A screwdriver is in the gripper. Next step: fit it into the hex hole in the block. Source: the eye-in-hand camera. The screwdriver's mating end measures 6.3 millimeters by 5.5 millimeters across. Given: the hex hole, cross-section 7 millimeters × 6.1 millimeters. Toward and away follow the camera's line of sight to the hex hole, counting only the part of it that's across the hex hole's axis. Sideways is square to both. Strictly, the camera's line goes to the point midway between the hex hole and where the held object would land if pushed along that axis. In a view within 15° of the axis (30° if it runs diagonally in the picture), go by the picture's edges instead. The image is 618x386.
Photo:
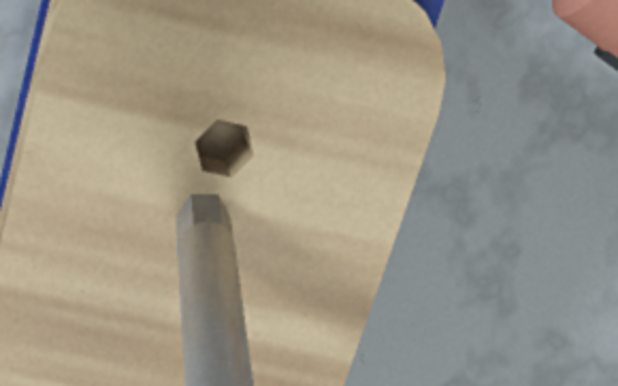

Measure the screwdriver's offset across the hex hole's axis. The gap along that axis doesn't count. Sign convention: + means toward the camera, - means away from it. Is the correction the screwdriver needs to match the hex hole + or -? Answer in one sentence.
The correction is +.

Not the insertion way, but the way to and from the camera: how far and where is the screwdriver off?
6.0 mm too far from the camera

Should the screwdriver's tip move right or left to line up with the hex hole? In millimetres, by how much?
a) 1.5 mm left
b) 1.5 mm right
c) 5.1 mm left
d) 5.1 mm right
d

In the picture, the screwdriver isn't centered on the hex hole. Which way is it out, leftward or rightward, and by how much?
Leftward, 5.1 mm

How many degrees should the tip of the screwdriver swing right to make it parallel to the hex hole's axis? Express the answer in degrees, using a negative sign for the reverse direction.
-5.5

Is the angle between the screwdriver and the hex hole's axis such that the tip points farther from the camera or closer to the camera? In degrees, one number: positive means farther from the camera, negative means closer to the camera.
-3.4

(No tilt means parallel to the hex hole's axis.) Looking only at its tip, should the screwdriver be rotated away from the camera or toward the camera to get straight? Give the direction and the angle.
Away from the camera, 3.4°

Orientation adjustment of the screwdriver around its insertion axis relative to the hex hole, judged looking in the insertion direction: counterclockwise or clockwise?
clockwise

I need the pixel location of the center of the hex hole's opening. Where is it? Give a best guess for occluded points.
(224, 148)

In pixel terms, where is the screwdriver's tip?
(202, 215)

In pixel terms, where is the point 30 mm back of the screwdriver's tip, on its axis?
(213, 326)

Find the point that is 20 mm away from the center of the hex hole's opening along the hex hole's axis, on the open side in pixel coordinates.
(246, 195)

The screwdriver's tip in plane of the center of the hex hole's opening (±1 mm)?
yes

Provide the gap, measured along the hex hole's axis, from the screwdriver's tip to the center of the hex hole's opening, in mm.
0.5 mm

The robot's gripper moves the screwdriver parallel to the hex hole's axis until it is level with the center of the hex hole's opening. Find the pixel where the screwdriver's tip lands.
(202, 214)

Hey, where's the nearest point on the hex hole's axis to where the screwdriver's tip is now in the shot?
(224, 149)
